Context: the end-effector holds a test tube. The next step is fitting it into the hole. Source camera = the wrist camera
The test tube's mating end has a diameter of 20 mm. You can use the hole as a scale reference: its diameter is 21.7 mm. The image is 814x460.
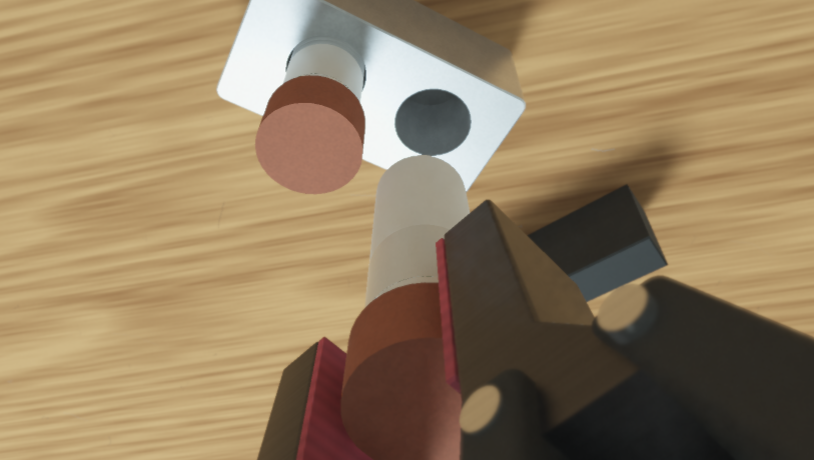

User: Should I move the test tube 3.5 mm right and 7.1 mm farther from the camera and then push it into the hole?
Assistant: No. Swing the test tube's back end 11° farther from the camera, pivoting on its tip. Then make that move, and slide it straight in.
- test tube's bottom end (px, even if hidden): (420, 194)
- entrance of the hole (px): (432, 123)
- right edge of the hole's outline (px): (471, 121)
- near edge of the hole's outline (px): (431, 88)
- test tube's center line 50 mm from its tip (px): (426, 327)
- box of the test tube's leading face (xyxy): [380, 157, 460, 230]
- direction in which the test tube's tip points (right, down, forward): [0.00, -0.45, 0.89]
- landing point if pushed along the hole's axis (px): (419, 101)
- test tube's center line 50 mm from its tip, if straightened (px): (424, 371)
